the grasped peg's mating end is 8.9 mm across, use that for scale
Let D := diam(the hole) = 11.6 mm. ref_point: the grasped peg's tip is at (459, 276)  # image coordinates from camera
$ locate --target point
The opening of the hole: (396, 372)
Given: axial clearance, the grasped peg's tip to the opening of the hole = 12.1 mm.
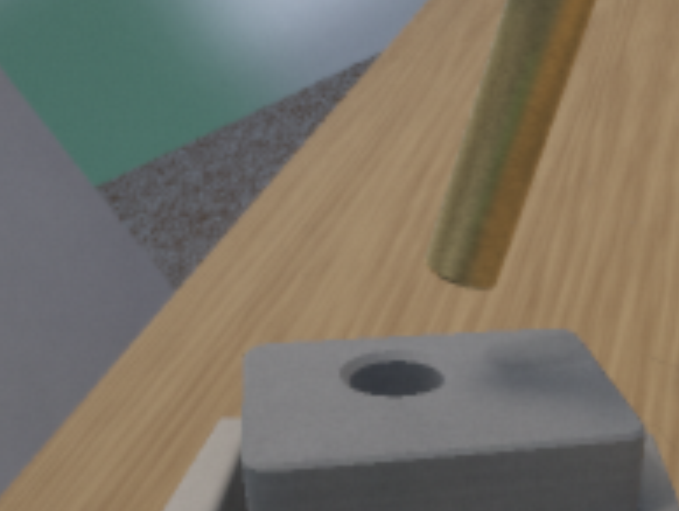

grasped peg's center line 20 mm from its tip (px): (515, 106)
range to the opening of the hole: 11.9 cm
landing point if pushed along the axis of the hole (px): (459, 370)
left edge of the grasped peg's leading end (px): (427, 265)
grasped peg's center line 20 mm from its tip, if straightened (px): (459, 96)
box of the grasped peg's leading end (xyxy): [427, 262, 490, 290]
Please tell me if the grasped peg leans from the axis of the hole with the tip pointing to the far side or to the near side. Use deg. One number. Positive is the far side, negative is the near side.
-1.5
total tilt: 17.9 deg
